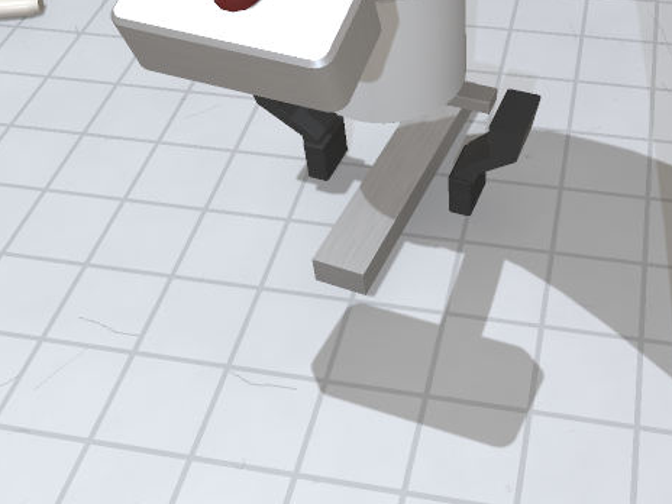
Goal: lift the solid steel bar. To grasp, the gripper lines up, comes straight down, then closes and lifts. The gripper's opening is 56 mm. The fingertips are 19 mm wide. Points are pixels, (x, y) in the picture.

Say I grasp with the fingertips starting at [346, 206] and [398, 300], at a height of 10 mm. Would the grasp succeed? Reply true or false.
false
